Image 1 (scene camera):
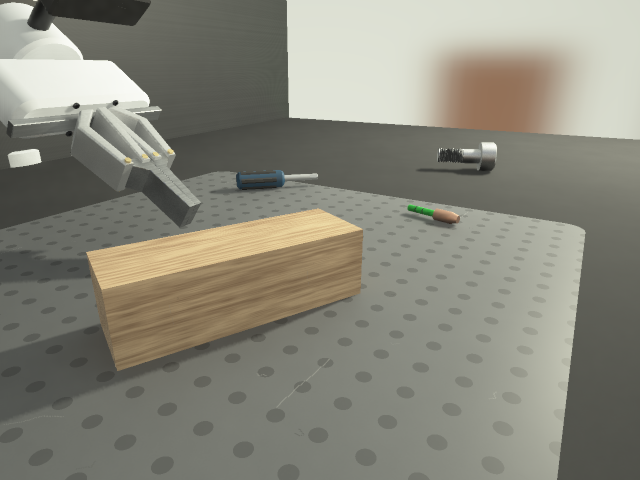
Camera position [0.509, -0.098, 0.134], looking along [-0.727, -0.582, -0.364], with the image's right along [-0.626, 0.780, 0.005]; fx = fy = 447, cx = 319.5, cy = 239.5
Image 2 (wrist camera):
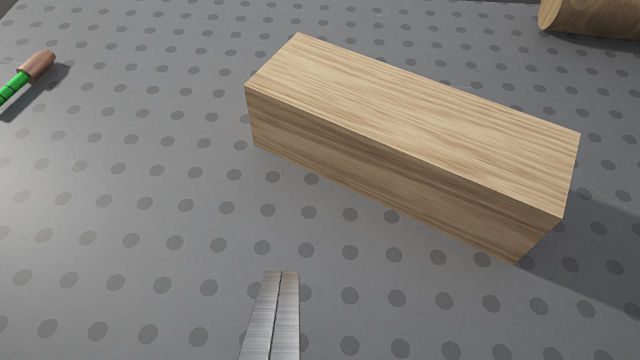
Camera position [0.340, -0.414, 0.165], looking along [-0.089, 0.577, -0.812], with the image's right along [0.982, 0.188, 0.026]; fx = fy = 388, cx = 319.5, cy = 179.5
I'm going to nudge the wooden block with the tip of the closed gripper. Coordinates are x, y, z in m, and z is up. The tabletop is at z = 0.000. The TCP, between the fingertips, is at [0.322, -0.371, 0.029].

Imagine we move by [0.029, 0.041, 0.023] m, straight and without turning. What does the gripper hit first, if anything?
Nothing
